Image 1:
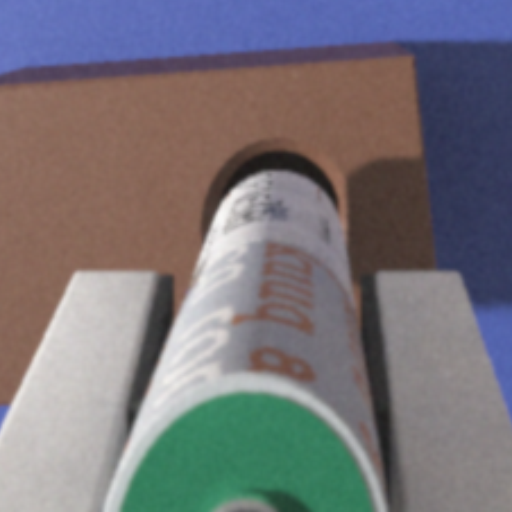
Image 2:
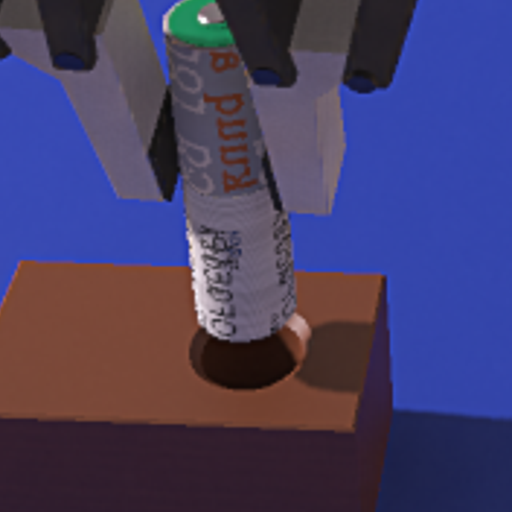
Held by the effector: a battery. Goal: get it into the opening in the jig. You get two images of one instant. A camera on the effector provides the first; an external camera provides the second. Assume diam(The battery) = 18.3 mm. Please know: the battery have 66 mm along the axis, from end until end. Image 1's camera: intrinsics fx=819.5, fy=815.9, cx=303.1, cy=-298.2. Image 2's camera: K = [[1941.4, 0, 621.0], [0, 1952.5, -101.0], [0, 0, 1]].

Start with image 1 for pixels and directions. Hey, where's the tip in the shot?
x=277, y=246
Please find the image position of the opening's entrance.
x=278, y=224
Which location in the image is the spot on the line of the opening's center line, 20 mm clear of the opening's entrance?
x=273, y=268
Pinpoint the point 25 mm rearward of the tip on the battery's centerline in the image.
x=270, y=314
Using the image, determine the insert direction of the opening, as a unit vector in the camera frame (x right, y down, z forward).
[0.00, 0.33, 0.94]
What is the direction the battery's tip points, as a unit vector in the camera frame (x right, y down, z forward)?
[0.00, 0.33, 0.94]
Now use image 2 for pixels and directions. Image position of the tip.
x=247, y=307
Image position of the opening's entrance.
x=250, y=346
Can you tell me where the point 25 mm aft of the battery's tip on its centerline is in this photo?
x=236, y=202
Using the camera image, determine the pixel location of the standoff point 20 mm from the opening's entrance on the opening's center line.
x=242, y=265
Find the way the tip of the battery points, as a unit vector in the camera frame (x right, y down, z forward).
[-0.02, 0.86, 0.52]
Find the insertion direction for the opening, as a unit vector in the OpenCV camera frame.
[-0.02, 0.85, 0.52]
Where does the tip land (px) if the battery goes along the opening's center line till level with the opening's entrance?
x=251, y=346
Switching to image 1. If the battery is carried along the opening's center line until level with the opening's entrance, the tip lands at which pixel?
x=279, y=226
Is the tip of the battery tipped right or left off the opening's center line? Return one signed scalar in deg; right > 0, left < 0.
0
